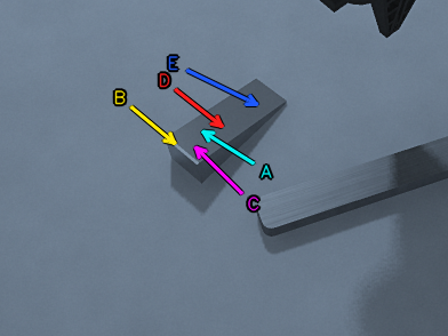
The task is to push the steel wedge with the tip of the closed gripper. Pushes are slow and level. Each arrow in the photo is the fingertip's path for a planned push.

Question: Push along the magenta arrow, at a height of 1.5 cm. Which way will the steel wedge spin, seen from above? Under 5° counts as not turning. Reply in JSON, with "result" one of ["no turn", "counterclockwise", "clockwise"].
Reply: {"result": "clockwise"}
